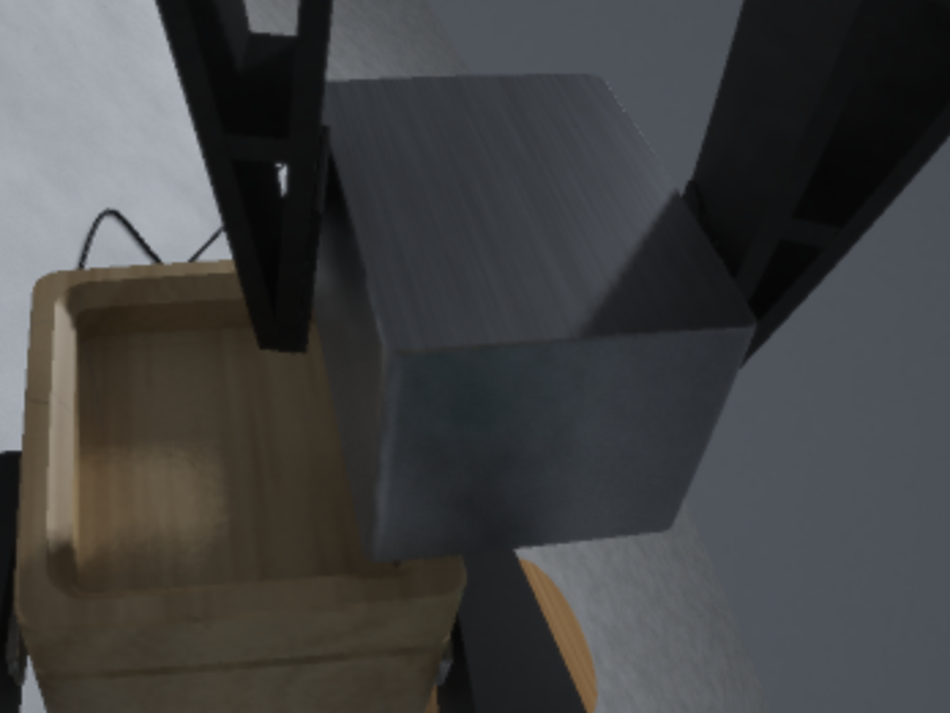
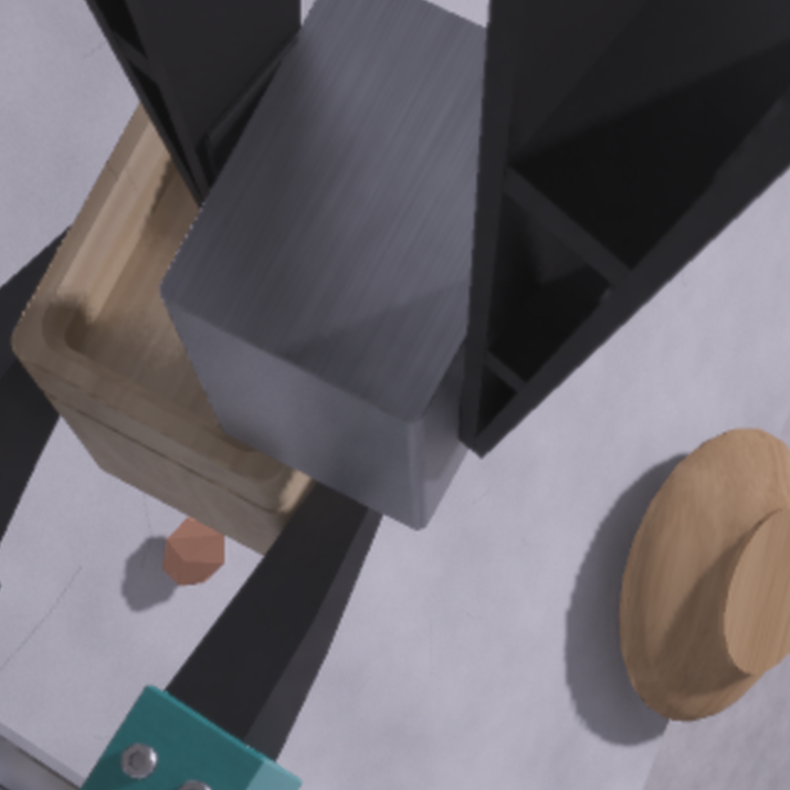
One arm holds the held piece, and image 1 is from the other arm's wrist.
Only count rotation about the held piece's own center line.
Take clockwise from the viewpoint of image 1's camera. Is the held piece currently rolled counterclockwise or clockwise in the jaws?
counterclockwise

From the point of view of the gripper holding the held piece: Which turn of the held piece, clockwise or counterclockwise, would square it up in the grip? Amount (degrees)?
clockwise, 12°

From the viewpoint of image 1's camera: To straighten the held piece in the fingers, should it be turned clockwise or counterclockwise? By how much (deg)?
clockwise, 12°
